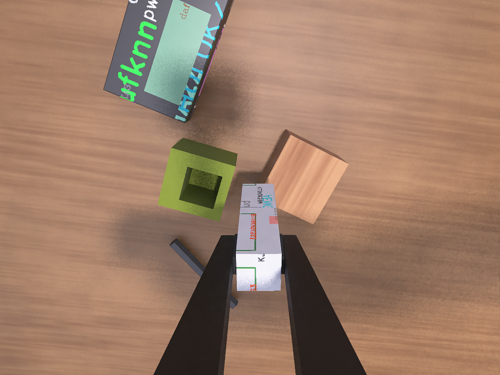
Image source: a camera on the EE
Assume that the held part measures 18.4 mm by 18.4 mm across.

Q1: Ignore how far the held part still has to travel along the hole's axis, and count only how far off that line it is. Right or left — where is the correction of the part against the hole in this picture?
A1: Left

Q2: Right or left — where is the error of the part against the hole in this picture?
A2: Right

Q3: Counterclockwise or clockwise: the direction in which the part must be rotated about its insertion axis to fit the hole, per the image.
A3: clockwise

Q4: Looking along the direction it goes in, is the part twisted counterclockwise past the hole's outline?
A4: Yes.

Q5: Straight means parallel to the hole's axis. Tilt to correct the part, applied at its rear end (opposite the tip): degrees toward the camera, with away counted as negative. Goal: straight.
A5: 7°

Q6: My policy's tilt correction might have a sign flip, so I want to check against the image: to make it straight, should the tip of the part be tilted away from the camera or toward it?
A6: The tip should be tilted away from the camera.

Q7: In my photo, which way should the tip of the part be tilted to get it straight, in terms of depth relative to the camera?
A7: Away from the camera
